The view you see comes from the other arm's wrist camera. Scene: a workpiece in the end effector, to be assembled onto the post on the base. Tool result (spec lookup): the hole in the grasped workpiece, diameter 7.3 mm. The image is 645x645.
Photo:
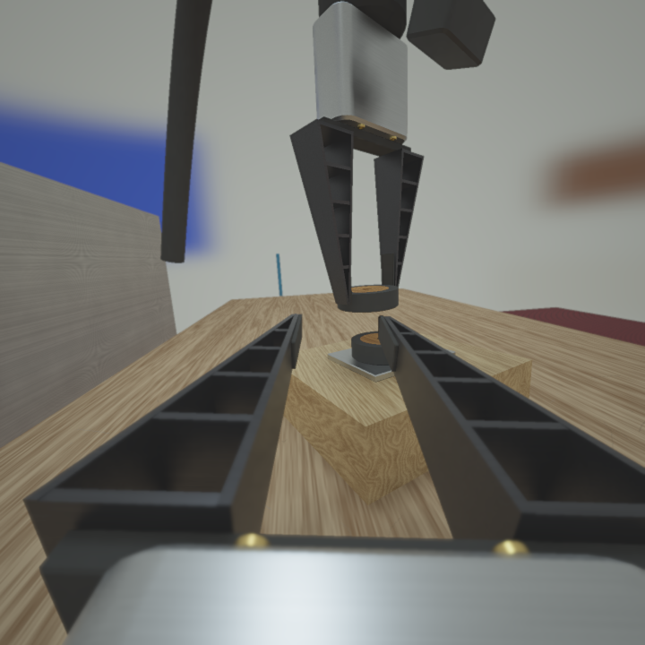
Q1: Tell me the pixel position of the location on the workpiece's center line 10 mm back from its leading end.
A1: [367, 293]

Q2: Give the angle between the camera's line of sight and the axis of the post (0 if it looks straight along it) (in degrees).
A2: 79

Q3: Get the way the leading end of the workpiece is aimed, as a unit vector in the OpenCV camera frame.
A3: [0.07, 0.97, 0.23]

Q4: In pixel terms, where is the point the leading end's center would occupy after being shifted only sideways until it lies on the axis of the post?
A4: [381, 307]

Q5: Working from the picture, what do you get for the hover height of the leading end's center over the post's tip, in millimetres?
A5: 6.5

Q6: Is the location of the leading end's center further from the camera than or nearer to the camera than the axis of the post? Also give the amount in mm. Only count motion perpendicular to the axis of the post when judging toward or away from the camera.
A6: Hard to tell from this view: somewhere between 3.0 mm further and 20.0 mm further. I'd look again from closer, or from another side.

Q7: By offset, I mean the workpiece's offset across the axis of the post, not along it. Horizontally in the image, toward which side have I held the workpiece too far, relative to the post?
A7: The left.

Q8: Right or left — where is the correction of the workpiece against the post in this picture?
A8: Right

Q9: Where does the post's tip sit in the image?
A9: [381, 315]

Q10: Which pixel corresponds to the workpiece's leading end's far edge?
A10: [368, 300]

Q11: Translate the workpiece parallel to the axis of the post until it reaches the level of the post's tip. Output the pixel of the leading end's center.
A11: [367, 314]

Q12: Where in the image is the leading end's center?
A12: [367, 306]
